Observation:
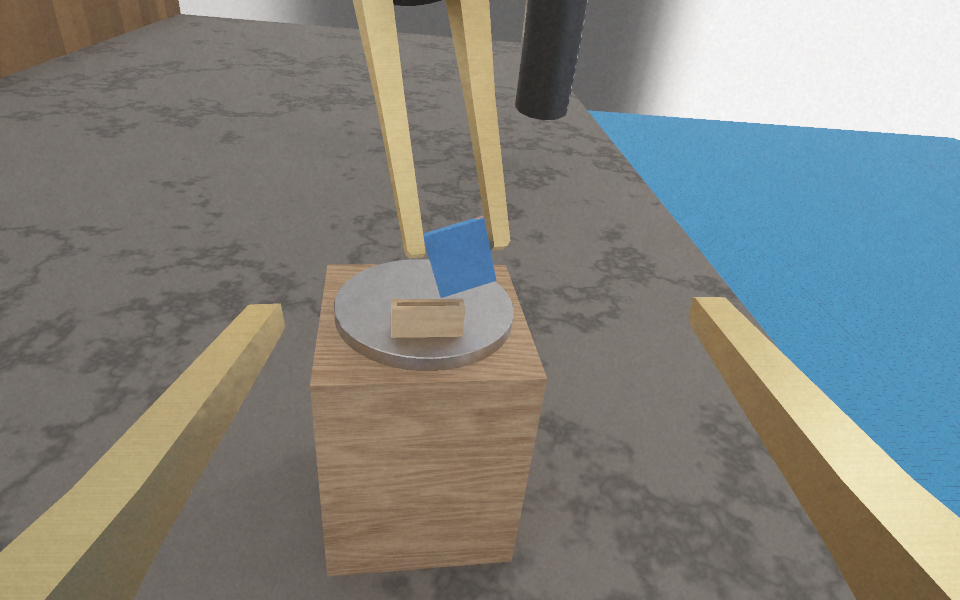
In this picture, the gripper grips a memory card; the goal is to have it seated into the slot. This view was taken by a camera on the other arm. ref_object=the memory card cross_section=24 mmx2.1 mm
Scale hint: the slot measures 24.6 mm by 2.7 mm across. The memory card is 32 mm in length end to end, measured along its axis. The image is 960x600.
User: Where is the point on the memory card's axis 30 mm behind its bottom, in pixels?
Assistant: (454, 230)

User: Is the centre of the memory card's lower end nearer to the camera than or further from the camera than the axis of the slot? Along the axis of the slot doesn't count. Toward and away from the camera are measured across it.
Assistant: further

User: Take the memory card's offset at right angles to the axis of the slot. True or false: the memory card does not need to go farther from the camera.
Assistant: True

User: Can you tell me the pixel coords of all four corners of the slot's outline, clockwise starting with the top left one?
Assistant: (397, 302), (458, 301), (458, 305), (397, 306)

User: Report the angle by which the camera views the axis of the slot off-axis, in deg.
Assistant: 56.7°

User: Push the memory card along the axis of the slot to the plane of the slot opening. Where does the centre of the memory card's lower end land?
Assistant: (467, 295)

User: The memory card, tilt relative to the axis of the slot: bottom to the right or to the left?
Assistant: right

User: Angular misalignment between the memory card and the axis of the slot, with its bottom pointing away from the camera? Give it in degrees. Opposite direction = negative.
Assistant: +11.0

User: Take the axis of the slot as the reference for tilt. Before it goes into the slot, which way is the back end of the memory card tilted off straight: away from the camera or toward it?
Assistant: The back end is tilted 11.0° toward the camera.

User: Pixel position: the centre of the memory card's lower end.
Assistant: (468, 288)

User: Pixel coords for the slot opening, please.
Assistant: (428, 303)

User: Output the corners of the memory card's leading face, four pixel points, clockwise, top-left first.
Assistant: (439, 295), (495, 278), (496, 281), (440, 298)

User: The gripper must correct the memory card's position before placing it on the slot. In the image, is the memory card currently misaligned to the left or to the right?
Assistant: To the right

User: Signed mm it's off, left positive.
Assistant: -15.8 mm

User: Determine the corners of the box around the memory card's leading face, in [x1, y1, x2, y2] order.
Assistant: [439, 278, 496, 298]

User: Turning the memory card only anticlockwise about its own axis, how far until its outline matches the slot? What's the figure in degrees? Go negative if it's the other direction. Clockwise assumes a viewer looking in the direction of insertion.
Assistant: -6.7

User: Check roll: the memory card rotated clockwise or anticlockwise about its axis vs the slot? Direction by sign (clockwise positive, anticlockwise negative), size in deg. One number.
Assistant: -6.7

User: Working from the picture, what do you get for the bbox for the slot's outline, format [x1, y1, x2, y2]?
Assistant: [397, 301, 458, 306]

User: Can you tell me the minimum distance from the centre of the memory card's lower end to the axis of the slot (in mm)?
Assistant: 17.9 mm
